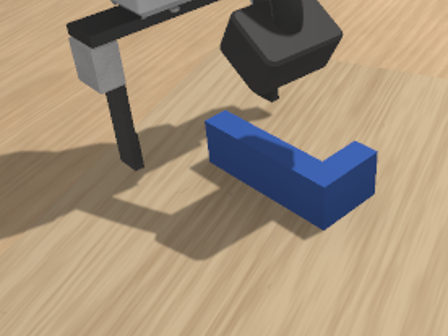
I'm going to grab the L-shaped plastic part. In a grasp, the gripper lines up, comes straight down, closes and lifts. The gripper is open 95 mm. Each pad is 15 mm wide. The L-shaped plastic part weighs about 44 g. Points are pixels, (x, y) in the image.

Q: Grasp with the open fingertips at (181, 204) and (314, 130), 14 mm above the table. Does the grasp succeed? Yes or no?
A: Yes
